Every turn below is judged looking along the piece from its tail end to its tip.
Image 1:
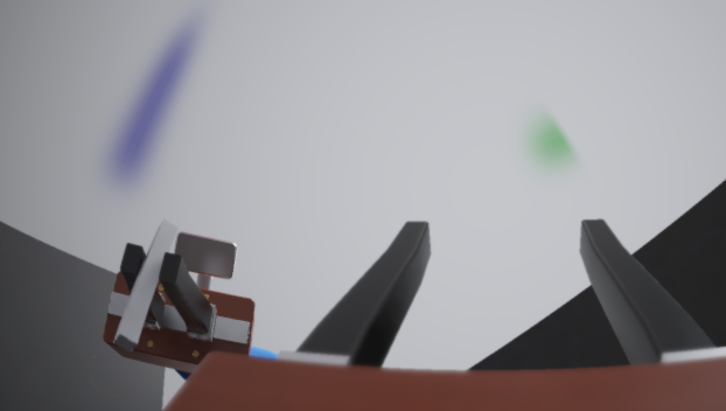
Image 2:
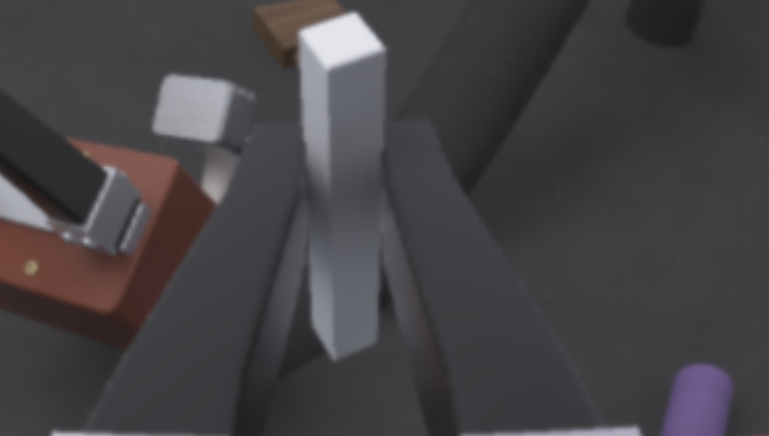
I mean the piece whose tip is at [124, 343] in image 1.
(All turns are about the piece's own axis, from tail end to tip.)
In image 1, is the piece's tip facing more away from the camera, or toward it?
toward

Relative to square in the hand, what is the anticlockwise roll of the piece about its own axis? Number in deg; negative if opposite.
27

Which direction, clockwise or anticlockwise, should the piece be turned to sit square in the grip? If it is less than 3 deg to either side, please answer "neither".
clockwise
